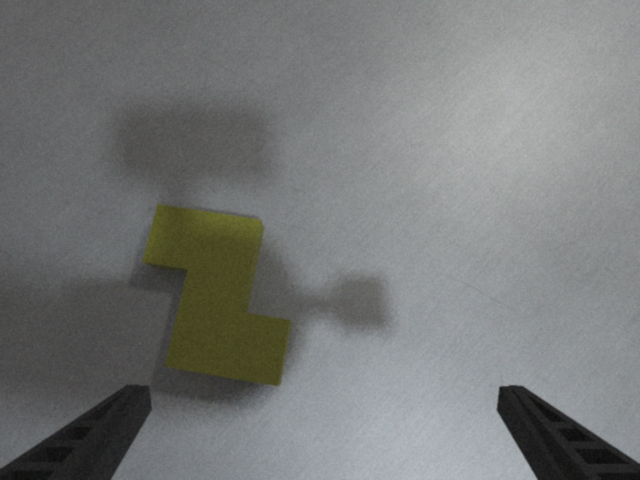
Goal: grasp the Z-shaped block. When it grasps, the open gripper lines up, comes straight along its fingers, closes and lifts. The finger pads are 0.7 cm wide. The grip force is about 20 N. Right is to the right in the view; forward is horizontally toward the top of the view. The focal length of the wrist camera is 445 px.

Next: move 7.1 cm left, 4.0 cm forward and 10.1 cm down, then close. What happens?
It's held firmly, and lifts cleanly.

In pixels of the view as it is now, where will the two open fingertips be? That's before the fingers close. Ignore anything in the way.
(91, 289) and (261, 289)

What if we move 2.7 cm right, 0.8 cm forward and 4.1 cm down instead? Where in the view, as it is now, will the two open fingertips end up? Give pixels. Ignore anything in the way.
(280, 361) and (528, 361)

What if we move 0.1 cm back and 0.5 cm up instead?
(143, 403) and (505, 404)

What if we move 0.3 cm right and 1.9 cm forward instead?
(172, 316) and (503, 316)
